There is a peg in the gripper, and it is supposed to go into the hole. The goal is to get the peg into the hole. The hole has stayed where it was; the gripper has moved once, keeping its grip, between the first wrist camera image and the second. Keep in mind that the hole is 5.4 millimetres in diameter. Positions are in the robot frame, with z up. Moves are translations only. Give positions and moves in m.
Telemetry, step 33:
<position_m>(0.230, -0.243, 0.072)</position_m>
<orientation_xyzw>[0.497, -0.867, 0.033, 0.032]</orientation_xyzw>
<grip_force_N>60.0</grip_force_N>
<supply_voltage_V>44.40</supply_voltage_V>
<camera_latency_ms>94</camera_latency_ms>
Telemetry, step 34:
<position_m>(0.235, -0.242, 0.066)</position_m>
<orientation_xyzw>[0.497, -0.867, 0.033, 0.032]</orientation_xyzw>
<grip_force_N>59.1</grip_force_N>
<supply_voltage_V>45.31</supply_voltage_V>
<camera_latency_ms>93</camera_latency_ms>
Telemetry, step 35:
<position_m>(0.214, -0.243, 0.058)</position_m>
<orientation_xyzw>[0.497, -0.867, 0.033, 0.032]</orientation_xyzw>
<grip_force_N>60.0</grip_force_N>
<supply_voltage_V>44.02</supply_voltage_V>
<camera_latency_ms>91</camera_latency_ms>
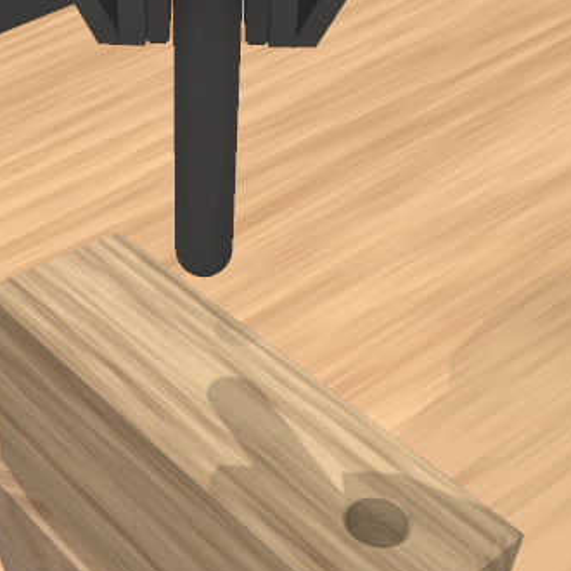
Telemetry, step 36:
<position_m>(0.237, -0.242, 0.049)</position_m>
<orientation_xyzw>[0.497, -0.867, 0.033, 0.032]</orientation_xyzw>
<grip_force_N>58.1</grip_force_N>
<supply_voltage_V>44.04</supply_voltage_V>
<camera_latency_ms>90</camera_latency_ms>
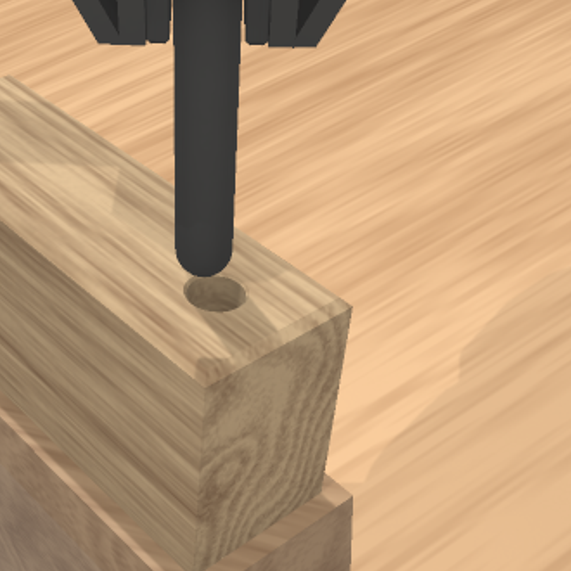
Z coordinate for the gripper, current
0.049 m
